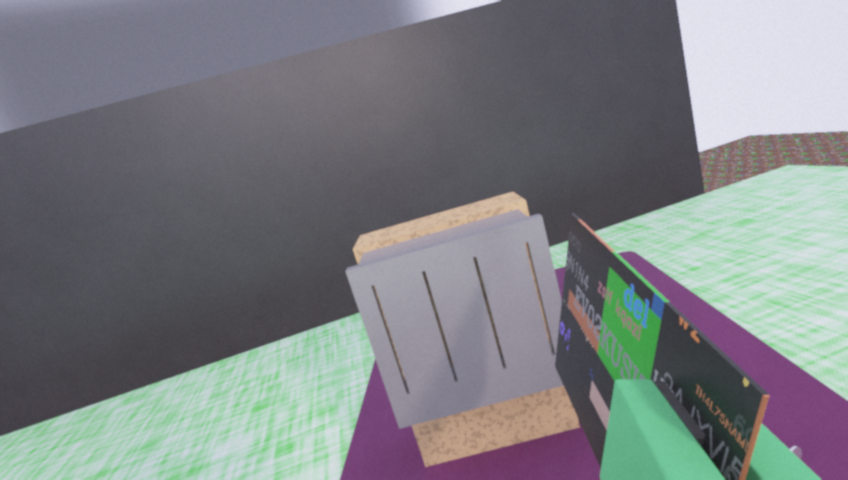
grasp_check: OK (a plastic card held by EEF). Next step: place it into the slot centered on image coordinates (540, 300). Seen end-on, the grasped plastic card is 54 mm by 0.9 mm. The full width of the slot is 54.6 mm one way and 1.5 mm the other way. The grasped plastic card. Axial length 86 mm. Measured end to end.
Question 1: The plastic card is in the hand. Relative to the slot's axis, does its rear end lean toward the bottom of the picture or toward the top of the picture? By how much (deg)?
Down, 5.9°
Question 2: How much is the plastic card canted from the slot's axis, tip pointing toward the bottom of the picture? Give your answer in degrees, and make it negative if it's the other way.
-5.9
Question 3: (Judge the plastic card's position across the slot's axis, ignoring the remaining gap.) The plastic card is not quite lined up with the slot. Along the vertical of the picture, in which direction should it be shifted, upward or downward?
Downward
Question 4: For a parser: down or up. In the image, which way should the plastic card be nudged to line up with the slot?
down
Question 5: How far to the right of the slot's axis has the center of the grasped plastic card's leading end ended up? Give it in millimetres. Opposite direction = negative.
-6.7
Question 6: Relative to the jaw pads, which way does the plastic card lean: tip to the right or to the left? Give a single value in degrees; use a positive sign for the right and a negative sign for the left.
0.0
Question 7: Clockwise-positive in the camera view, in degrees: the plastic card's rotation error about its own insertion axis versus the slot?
16.0°
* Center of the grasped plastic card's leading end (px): [563, 294]
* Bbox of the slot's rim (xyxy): [525, 243, 555, 354]
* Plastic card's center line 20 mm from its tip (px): [583, 325]
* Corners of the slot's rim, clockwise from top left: [525, 244], [528, 243], [555, 353], [551, 354]
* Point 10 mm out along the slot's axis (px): [546, 309]
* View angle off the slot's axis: 25.2°
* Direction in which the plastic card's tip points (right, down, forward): [0.00, -0.33, 0.94]
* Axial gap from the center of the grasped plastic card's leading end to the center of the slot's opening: 50.9 mm
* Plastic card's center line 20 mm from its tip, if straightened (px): [585, 318]
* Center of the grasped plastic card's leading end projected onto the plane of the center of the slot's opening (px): [527, 253]
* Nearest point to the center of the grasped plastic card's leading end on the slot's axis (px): [579, 355]
